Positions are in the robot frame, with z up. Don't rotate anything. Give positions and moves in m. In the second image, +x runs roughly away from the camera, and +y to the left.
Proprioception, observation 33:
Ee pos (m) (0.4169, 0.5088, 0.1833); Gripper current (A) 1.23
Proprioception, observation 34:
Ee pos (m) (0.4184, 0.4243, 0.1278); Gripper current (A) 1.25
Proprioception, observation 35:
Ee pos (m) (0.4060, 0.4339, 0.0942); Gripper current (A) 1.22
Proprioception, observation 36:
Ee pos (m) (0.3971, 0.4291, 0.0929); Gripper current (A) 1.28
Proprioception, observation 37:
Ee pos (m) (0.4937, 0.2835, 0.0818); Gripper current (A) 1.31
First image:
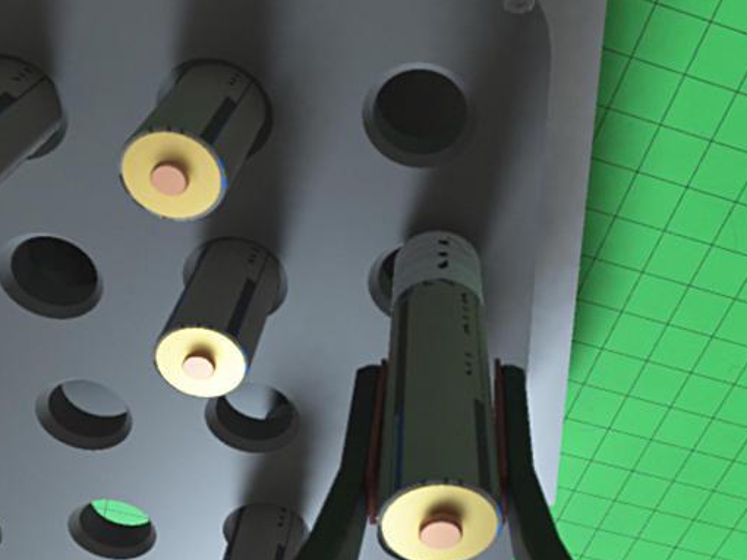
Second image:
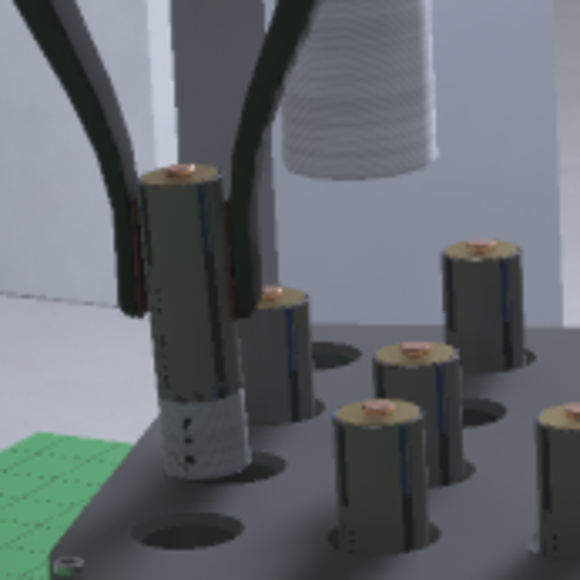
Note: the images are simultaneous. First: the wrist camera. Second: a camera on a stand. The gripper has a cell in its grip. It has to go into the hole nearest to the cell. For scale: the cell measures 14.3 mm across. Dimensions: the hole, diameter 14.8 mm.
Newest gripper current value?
1.31 A
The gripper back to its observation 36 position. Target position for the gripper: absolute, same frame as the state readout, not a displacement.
(0.3971, 0.4291, 0.0929)
